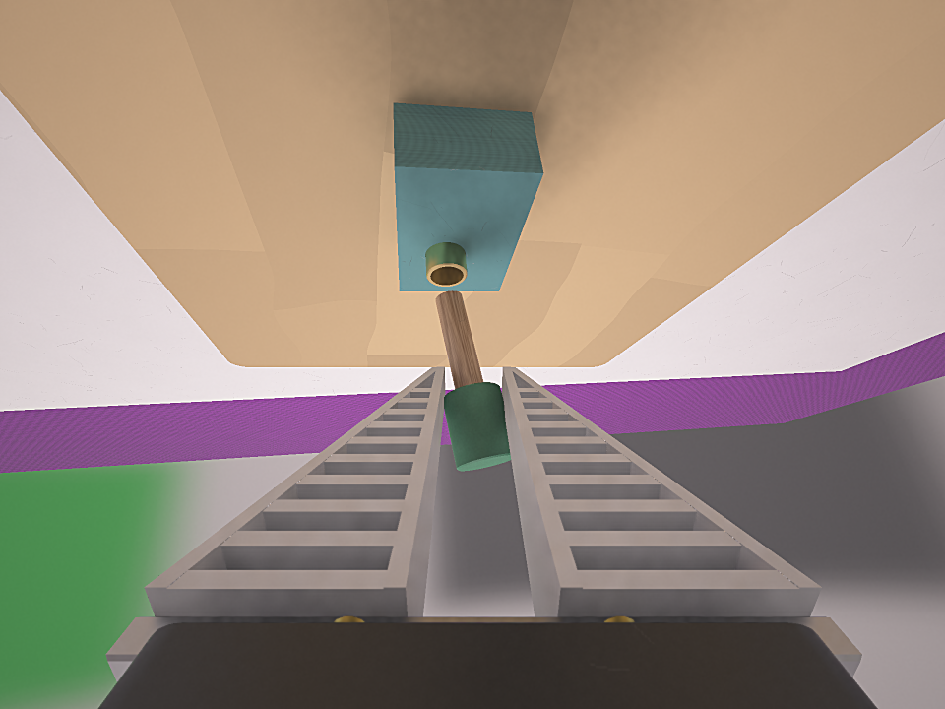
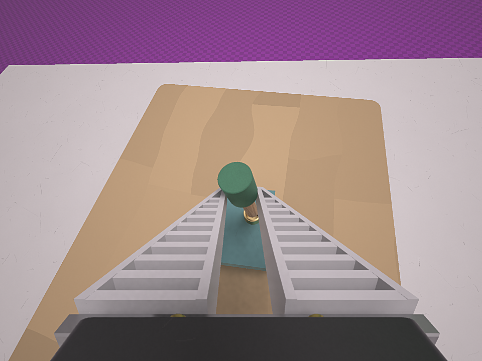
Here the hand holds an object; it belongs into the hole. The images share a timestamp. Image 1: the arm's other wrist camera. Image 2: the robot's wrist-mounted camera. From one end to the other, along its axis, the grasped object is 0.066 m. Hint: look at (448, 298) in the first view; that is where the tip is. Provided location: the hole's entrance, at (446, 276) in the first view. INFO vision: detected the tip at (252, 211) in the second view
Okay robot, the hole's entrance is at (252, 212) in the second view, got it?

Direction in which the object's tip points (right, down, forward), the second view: [0.22, 0.44, 0.87]
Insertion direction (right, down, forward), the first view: [-0.08, -0.92, 0.38]
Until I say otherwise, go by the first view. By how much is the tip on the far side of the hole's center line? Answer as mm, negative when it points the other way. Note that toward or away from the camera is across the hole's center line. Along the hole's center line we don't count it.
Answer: -3
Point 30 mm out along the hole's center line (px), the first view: (451, 341)
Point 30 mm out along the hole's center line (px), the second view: (251, 200)
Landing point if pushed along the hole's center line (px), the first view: (446, 271)
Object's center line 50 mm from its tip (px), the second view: (240, 187)
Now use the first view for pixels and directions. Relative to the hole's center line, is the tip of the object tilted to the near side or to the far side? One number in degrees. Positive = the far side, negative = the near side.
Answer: 0
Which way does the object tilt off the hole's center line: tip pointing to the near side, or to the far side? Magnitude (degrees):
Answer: 0°
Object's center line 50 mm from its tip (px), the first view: (477, 417)
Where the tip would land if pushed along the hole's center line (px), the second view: (252, 215)
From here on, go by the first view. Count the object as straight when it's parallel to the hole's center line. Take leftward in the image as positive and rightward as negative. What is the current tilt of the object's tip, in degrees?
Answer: 8°
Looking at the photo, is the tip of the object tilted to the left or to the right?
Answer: To the left.
